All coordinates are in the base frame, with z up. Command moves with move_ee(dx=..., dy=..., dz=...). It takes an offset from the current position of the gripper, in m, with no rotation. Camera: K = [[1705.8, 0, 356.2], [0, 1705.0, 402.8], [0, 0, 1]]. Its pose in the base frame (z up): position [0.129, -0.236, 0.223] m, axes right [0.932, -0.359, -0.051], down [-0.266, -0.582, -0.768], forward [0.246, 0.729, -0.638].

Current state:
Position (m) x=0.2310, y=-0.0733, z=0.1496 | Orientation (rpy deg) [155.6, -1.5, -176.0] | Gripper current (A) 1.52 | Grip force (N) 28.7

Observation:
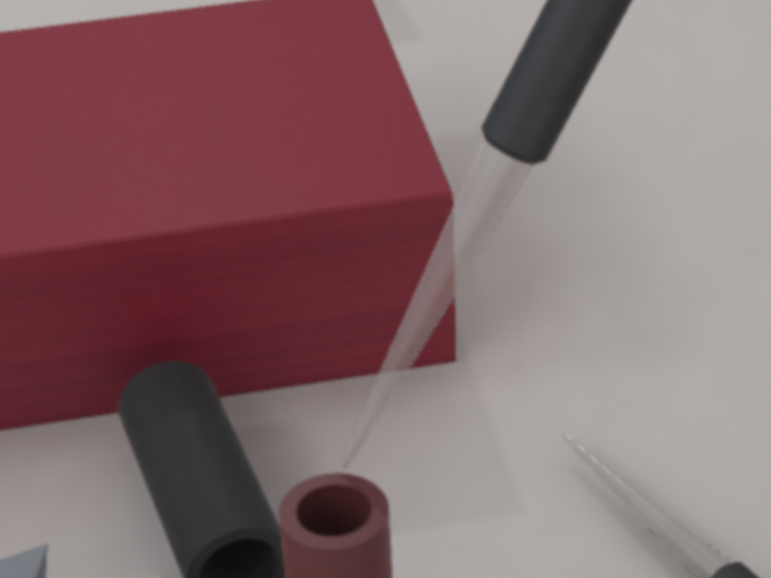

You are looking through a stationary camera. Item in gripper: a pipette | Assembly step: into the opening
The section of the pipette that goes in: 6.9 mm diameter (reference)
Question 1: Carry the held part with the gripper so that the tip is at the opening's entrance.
move_ee(dx=-0.0040, dy=-0.0069, dz=-0.0005)
